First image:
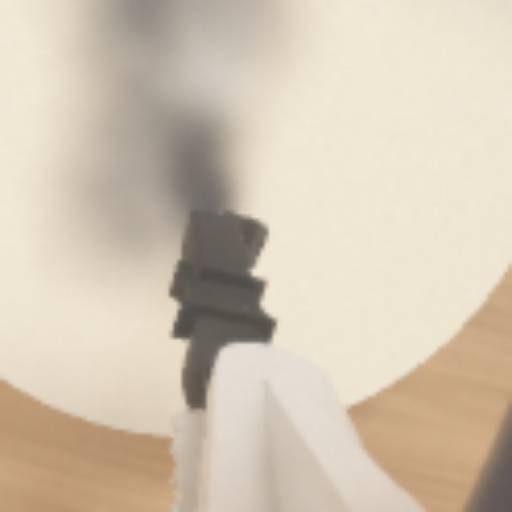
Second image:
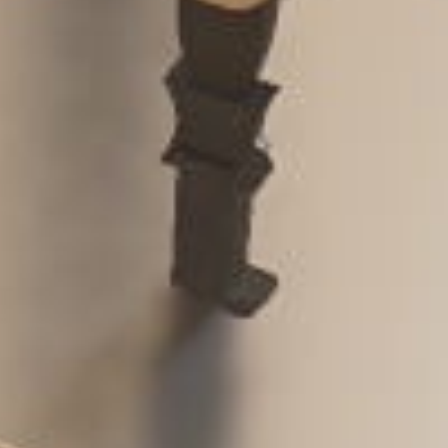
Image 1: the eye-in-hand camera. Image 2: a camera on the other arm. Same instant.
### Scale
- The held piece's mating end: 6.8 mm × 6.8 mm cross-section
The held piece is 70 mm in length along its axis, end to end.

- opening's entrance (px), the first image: (234, 241)
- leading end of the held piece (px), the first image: (210, 235)
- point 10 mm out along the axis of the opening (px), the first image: (240, 272)
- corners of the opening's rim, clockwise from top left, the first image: (219, 209), (269, 226), (249, 273), (199, 256)
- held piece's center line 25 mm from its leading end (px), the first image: (223, 321)
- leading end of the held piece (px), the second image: (208, 275)
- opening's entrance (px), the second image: (236, 287)
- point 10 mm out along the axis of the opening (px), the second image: (242, 219)
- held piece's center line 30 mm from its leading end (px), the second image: (223, 58)
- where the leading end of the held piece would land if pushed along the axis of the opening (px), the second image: (208, 276)
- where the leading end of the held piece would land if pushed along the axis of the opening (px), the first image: (210, 235)
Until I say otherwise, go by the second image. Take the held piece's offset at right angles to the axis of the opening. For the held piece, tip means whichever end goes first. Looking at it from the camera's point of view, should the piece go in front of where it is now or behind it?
front
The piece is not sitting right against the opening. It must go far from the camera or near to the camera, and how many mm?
Near to the camera, by 1.4 mm.
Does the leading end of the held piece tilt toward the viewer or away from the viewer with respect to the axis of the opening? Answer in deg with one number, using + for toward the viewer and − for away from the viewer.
0
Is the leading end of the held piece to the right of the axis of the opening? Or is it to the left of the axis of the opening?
left
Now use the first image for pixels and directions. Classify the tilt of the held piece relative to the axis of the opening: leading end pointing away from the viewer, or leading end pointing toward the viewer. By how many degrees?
0°
